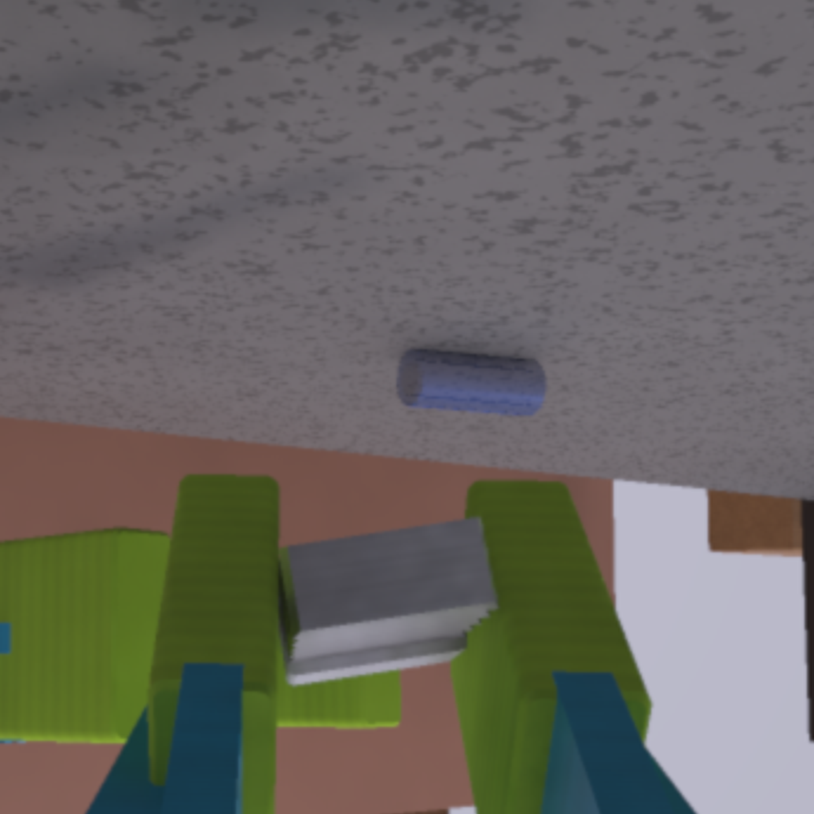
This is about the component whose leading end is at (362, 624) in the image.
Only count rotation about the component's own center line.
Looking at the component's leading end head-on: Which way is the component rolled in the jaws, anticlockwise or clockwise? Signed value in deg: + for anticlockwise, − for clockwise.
-10
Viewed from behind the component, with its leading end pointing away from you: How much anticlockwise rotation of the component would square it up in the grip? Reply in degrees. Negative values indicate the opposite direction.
-10
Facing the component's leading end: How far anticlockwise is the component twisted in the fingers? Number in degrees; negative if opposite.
-10
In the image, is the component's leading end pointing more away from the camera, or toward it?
Away
